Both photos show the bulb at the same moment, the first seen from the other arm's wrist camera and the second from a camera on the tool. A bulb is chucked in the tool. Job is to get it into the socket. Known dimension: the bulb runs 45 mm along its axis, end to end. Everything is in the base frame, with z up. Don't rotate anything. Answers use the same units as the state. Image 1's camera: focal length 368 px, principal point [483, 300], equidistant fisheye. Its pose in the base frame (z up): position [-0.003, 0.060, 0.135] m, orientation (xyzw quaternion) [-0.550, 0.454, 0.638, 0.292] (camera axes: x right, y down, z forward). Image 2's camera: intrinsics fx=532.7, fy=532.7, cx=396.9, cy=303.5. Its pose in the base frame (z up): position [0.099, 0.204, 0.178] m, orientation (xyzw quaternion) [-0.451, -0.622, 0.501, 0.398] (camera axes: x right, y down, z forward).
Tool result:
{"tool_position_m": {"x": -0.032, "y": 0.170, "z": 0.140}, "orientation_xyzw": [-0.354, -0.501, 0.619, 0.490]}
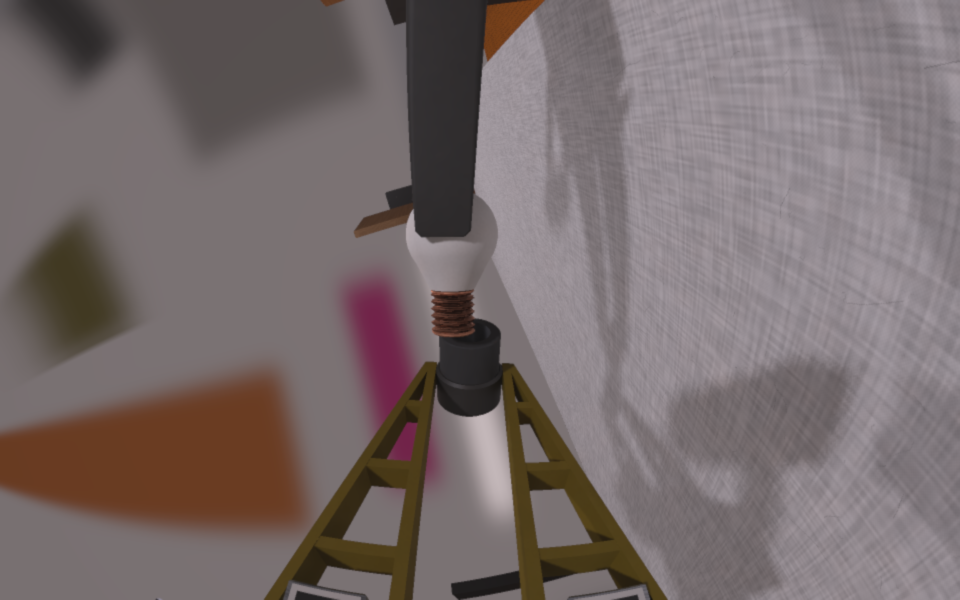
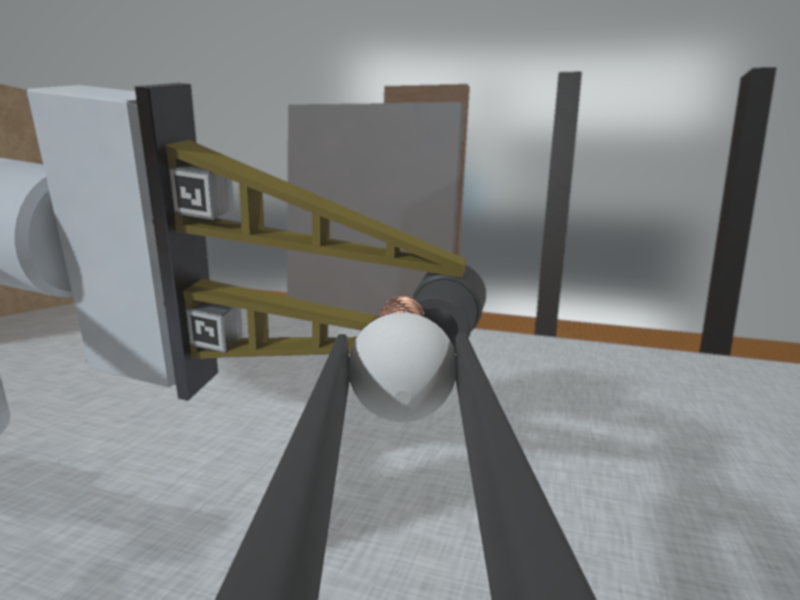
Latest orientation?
[-0.354, -0.501, 0.619, 0.490]
